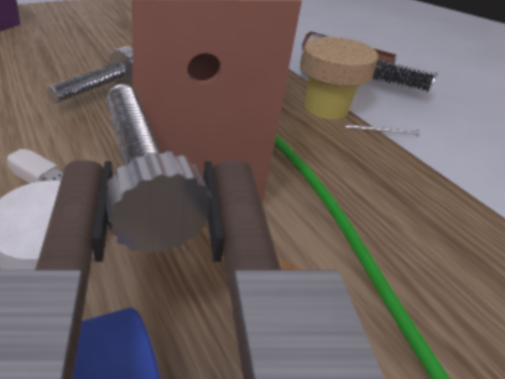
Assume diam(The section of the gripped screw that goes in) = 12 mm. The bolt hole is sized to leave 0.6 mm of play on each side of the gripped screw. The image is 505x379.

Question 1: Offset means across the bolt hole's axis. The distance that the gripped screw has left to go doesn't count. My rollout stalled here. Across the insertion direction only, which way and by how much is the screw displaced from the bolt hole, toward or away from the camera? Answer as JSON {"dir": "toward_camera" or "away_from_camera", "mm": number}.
{"dir": "away_from_camera", "mm": 4.1}

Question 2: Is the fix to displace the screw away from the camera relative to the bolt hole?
No

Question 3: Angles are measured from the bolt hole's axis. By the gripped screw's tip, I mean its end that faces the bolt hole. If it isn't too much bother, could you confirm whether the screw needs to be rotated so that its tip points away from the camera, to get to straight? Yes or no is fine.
Yes

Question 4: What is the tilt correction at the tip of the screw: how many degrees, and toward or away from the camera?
3° away from the camera

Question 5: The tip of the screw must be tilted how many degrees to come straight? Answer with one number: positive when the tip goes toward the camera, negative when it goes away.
-3°

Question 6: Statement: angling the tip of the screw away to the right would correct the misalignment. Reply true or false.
true

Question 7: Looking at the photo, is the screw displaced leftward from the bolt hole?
Yes

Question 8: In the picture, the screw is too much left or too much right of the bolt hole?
Too much left

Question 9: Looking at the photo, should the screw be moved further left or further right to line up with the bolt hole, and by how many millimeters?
Further right, 32.8 mm
